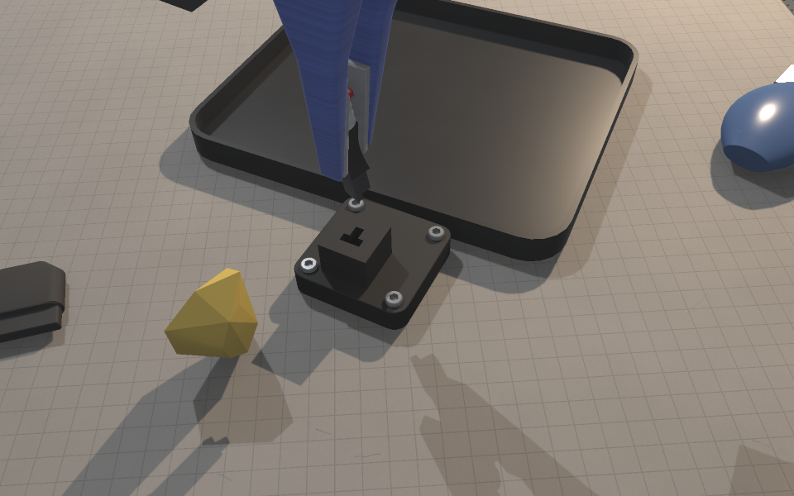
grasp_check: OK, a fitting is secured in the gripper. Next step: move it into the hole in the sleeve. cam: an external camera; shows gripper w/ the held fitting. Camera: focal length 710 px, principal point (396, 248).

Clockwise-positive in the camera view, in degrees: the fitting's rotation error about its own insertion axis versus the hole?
24°

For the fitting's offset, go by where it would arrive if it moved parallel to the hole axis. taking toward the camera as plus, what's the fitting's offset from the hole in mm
+1.3 mm

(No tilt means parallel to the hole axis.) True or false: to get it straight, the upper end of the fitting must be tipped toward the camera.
False

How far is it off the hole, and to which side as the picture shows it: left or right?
3.0 mm to the right

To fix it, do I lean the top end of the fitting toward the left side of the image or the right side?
Right side

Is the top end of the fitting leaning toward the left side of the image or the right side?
Left side

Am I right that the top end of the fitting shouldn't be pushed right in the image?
No
